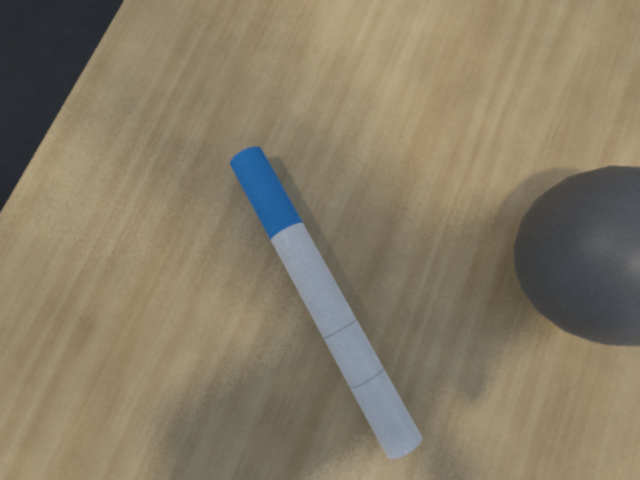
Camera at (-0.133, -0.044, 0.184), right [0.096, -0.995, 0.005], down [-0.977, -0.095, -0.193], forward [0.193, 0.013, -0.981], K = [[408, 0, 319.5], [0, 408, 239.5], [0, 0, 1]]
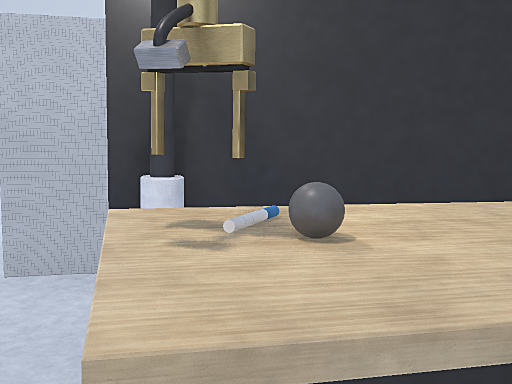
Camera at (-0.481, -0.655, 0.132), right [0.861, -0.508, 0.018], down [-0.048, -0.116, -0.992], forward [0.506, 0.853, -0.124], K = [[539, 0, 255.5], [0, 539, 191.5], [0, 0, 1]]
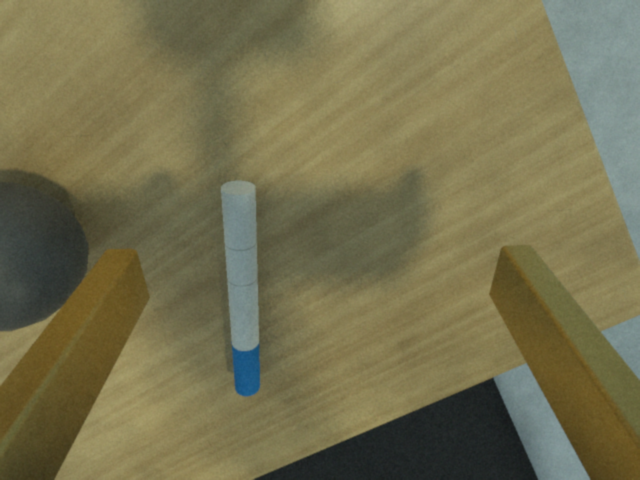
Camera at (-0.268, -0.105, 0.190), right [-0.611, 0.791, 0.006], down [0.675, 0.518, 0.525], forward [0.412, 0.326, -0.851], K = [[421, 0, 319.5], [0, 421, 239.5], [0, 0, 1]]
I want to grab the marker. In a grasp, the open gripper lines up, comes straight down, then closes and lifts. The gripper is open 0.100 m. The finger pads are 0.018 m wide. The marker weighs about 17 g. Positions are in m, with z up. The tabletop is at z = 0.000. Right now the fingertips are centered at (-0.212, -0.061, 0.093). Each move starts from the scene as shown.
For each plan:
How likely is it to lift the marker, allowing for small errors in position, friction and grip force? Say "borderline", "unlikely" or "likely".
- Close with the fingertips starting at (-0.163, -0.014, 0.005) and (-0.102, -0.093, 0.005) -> likely
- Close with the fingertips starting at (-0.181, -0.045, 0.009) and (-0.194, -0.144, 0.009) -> unlikely
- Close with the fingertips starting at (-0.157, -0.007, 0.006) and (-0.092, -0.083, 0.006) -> likely
